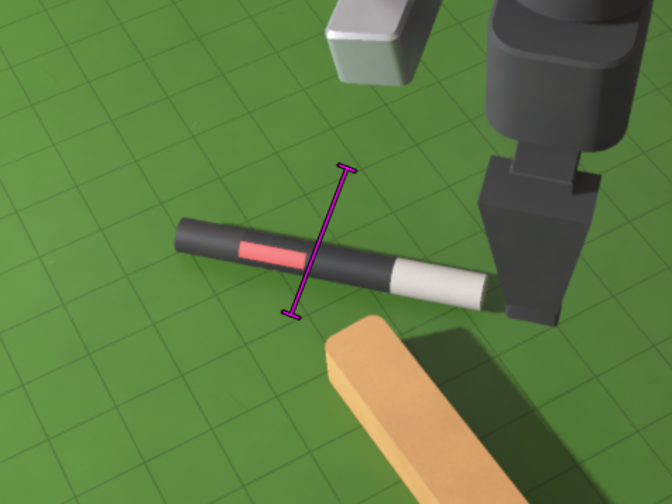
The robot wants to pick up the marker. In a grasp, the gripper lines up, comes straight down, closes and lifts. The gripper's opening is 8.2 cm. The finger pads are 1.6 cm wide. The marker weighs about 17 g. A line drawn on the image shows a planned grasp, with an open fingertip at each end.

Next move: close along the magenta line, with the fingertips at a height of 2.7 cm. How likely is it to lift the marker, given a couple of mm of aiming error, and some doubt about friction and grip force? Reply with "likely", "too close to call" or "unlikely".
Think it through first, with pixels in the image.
Open fingertips: (291, 314) and (347, 168)
Way in: clear.
Between the pads: nothing. They close 1.1 cm short of it.
Answer: unlikely
